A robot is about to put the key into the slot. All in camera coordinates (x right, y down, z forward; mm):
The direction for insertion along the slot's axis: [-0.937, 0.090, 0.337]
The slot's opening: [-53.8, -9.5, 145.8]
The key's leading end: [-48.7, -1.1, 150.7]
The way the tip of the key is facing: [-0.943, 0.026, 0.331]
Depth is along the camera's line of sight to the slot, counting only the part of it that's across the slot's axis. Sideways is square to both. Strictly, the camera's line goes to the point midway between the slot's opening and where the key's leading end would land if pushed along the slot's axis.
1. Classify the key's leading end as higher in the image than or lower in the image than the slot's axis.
Lower
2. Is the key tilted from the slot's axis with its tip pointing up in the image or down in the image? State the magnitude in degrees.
Up, 4 deg
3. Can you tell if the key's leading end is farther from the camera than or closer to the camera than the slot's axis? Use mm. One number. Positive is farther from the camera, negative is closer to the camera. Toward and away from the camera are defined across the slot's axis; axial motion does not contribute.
5.3
